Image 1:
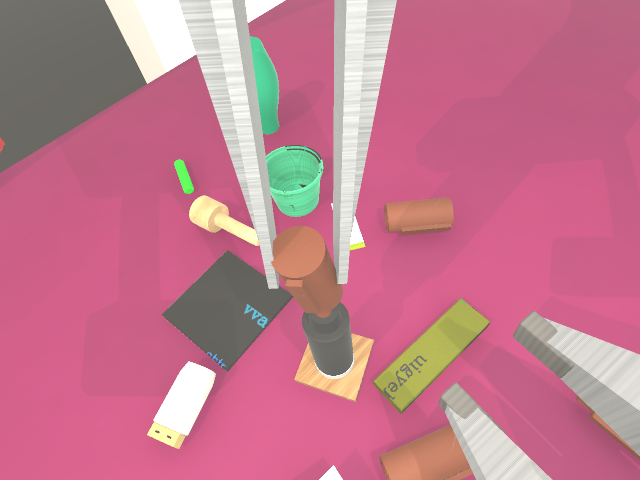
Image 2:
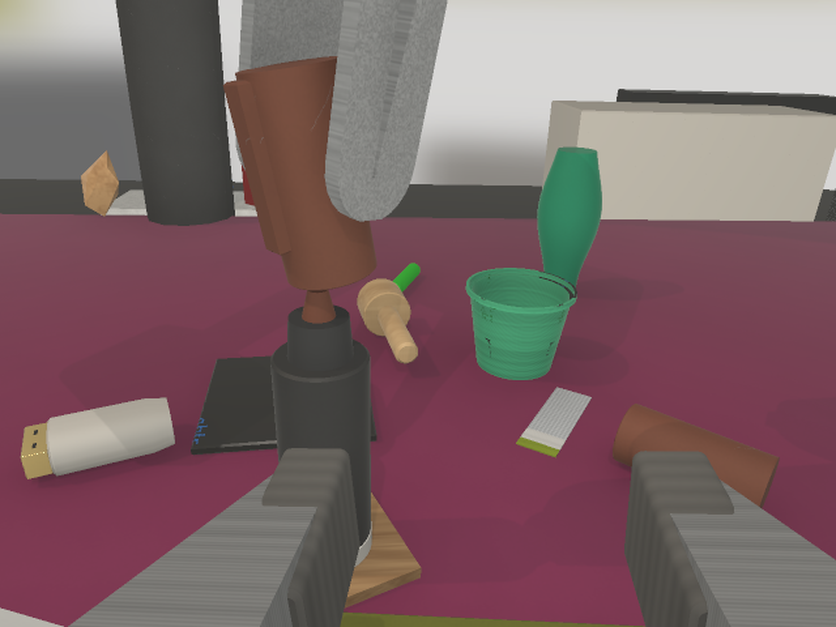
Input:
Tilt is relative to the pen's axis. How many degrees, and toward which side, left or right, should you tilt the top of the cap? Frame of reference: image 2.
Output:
9.6 degrees, right

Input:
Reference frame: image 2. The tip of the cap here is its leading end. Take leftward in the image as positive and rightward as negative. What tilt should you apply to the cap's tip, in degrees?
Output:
9.6°

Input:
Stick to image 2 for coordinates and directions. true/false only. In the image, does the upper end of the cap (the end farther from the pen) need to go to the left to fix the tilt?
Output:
false

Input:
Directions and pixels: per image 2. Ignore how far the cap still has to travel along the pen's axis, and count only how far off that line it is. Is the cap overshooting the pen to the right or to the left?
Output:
right

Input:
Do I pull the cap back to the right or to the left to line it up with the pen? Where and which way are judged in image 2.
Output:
left

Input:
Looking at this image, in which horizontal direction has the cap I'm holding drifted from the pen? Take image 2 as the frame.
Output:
To the right.

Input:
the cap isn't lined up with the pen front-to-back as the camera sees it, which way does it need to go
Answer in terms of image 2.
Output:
forward, toward the camera

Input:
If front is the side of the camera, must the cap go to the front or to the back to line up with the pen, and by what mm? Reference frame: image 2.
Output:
To the front, 2.9 mm.
